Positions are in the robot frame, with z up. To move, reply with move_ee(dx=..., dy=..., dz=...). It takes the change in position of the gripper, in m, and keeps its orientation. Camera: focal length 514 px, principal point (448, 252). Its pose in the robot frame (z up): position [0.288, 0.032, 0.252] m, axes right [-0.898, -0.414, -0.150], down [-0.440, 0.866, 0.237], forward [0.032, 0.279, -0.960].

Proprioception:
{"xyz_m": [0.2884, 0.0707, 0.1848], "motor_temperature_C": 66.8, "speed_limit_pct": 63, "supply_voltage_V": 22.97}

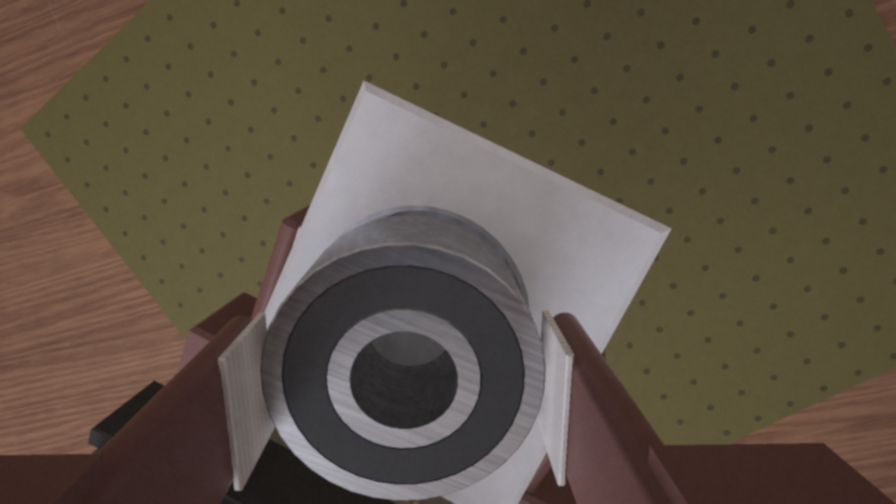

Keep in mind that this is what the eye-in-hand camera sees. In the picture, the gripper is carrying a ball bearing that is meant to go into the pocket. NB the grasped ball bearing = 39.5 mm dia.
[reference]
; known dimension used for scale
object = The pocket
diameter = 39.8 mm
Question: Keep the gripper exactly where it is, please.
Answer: move_ee(dx=0.0000, dy=0.0000, dz=0.0000)
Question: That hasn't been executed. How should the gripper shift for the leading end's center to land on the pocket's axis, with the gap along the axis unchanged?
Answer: move_ee(dx=-0.0001, dy=-0.0001, dz=0.0000)
